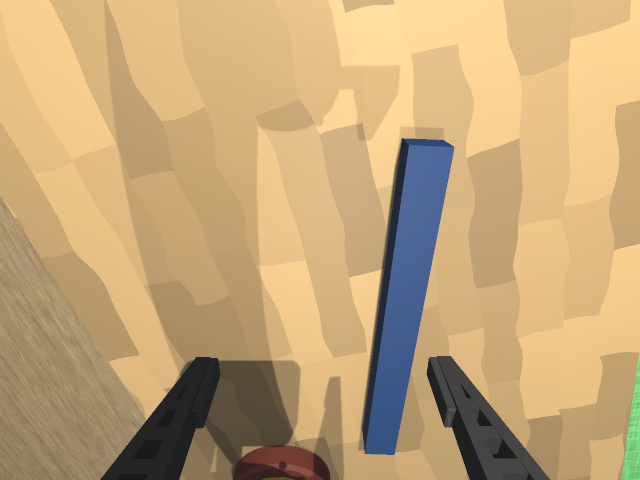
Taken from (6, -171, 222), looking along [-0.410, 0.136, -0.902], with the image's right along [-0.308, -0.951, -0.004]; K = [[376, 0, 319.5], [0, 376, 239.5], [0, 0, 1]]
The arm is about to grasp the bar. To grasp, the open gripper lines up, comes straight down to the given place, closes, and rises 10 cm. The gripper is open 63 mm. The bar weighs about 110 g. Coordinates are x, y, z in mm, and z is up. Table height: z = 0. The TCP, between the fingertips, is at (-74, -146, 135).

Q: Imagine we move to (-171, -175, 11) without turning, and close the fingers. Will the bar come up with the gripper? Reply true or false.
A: true

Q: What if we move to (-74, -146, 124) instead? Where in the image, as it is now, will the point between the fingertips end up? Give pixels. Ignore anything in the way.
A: (323, 341)

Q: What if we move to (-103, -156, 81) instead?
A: (361, 320)
